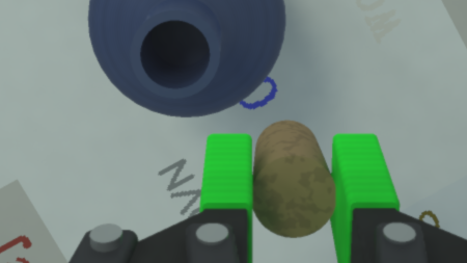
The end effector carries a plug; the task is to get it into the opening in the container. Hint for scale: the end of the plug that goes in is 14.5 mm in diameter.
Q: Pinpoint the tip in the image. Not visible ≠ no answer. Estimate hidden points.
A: (286, 151)
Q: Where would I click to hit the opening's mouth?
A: (175, 54)
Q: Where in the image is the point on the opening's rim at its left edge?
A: (140, 54)
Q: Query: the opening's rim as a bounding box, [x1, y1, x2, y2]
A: [140, 20, 209, 88]
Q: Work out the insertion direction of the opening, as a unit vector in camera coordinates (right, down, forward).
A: [-0.04, -0.10, 0.99]
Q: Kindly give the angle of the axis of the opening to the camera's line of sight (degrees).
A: 12
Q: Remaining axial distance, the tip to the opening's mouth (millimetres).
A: Hard to tell when looking along the axis: about 8 to 26 mm. A look from the side would settle it.
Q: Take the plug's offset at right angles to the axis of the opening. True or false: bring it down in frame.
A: False
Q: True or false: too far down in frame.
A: True
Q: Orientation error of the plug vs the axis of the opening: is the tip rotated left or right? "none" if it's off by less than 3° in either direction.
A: none
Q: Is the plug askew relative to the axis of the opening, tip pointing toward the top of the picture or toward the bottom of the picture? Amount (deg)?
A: 1° up
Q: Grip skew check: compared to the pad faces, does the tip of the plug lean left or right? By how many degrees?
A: 0°
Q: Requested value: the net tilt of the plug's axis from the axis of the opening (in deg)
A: 2
